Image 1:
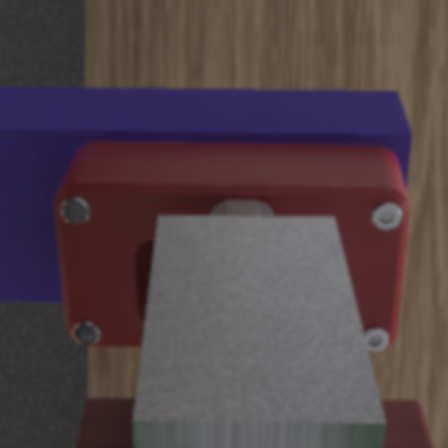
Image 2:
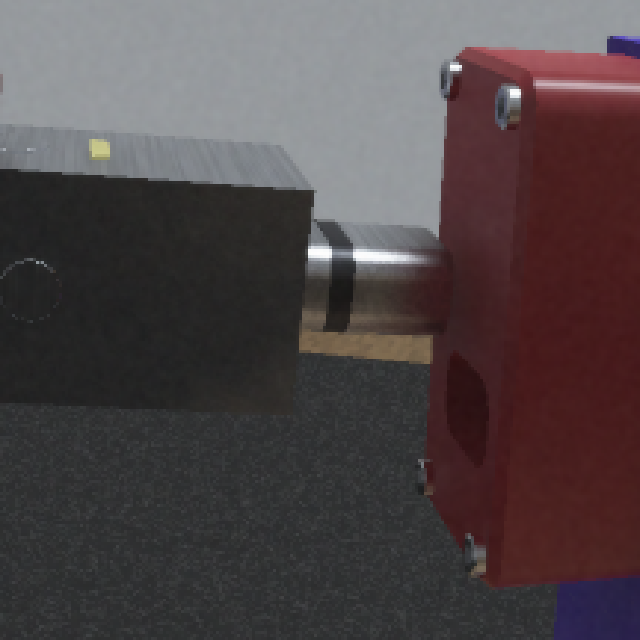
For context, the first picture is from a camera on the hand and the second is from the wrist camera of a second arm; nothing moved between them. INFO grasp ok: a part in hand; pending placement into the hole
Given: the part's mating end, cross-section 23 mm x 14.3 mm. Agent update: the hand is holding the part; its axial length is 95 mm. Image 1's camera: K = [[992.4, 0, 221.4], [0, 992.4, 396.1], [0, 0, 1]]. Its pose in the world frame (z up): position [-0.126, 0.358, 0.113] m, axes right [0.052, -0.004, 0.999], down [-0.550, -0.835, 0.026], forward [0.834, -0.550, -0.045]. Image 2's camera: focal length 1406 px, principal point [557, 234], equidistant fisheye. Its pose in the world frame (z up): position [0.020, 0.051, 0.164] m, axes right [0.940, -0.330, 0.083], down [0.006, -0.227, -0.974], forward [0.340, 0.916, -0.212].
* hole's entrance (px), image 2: [466, 407]
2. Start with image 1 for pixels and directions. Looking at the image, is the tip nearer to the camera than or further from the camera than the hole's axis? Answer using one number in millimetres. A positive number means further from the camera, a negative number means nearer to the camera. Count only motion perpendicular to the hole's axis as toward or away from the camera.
-14.4
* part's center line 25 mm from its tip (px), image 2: [282, 272]
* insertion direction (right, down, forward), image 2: [0.94, 0.01, 0.34]
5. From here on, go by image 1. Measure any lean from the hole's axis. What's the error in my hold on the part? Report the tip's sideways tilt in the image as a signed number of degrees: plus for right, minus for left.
-3°
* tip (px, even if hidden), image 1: [241, 246]
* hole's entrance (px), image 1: [166, 285]
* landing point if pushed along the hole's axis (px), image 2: [453, 280]
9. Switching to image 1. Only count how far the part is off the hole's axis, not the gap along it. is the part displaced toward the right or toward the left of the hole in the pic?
toward the right
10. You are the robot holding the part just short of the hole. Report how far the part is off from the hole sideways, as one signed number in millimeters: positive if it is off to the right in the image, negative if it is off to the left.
+15.6 mm
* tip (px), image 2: [435, 280]
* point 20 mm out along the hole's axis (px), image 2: [341, 411]
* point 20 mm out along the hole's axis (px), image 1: [157, 327]
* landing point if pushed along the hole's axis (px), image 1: [242, 240]
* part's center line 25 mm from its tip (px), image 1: [244, 298]
